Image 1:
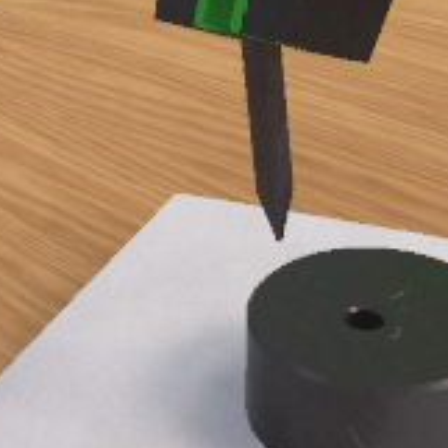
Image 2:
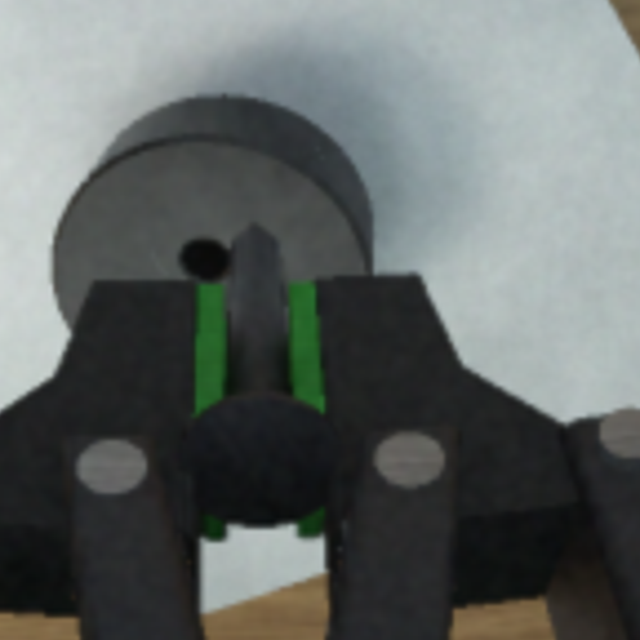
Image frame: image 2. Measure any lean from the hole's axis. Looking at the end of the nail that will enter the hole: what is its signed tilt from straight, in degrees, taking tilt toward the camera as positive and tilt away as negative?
-4°
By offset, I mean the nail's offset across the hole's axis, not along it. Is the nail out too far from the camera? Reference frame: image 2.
No
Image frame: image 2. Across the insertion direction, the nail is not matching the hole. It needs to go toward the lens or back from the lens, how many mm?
Back from the lens, 12.4 mm.
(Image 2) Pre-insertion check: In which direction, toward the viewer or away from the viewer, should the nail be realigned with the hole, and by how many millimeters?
Away from the viewer, 12.4 mm
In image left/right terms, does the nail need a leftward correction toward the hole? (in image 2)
Yes
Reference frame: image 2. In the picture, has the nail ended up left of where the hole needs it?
No
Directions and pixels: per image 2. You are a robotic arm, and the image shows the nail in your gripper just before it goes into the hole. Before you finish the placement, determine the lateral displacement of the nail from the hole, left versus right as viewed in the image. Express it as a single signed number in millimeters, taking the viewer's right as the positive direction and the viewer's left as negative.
+4.2 mm
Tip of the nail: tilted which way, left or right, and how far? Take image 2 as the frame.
5° to the left
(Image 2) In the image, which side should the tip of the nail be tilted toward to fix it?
Right
